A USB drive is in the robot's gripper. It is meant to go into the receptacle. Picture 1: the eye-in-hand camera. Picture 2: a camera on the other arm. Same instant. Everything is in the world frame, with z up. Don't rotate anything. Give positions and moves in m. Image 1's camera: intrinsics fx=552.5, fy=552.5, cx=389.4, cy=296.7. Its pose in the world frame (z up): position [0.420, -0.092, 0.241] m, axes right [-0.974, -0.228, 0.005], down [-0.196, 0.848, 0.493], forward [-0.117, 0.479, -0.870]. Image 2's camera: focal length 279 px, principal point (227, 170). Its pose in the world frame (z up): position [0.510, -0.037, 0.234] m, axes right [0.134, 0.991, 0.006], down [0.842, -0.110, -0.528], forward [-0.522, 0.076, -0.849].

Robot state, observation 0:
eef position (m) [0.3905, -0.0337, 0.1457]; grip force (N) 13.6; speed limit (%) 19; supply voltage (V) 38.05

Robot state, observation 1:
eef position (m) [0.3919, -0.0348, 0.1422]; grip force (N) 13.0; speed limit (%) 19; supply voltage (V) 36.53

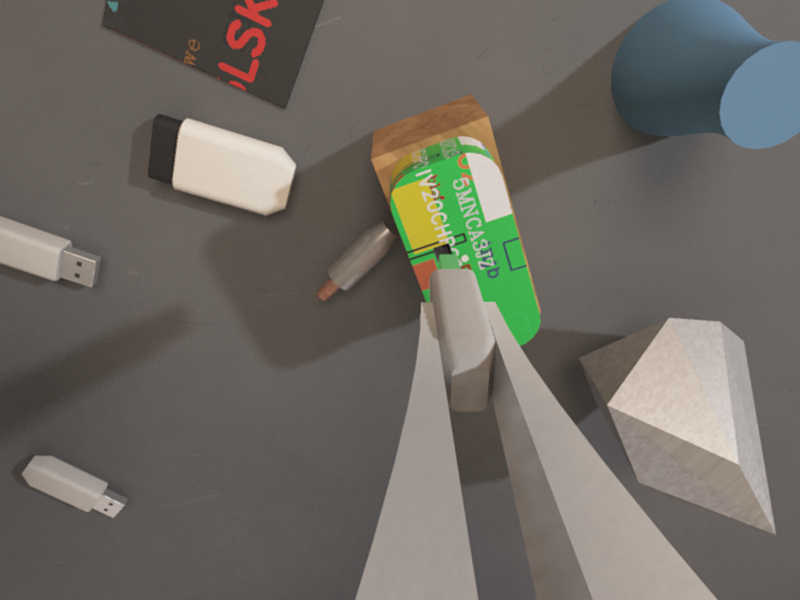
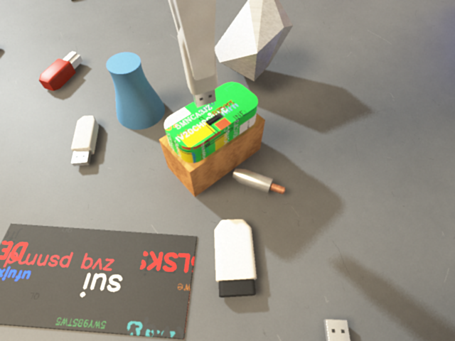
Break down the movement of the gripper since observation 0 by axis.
[0.0014, -0.0011, -0.0035]

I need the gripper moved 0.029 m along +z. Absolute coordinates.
[0.3919, -0.0348, 0.1712]
